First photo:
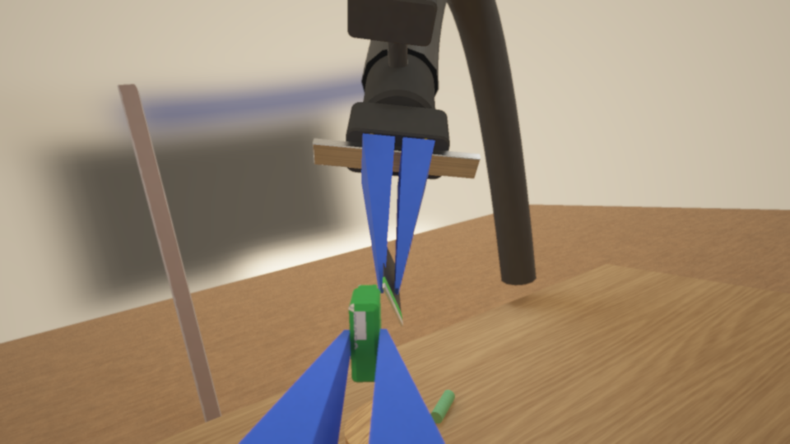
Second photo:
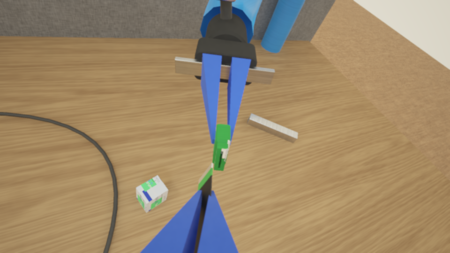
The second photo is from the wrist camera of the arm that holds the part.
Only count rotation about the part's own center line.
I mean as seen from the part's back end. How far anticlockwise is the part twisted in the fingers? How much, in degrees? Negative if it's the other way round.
-28

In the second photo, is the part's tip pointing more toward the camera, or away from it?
Away

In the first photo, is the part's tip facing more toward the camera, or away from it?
Toward

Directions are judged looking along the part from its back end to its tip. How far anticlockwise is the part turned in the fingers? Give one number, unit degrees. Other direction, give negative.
-28

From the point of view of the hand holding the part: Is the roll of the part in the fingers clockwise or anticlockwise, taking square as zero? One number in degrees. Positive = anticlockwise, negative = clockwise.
-28
